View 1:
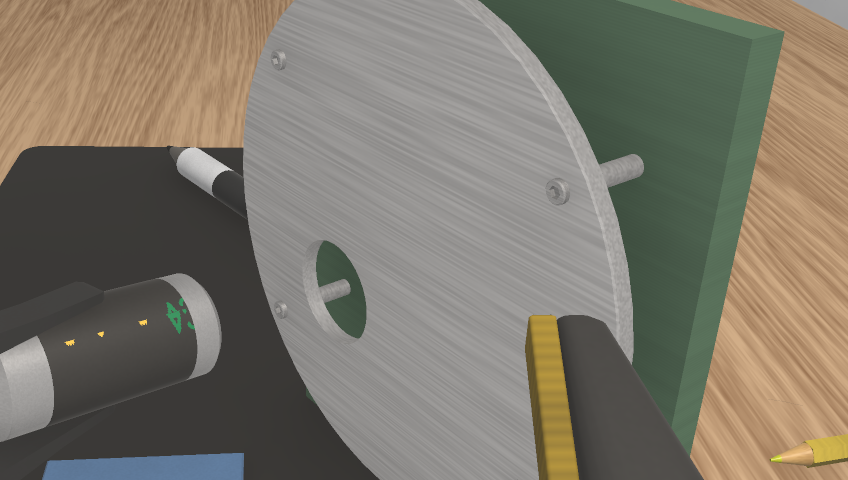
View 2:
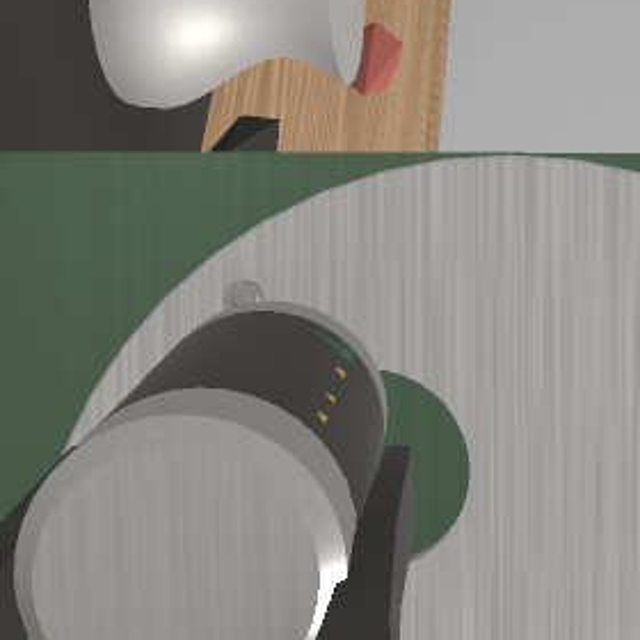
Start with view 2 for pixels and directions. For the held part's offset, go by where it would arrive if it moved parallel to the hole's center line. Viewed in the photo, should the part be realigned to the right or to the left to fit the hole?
Right
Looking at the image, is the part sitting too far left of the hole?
Yes
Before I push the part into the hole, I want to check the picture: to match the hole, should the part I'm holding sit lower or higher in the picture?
lower
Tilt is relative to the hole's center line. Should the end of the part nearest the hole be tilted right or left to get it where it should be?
right
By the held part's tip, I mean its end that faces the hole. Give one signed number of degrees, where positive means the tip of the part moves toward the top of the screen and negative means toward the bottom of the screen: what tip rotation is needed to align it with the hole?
-4.5
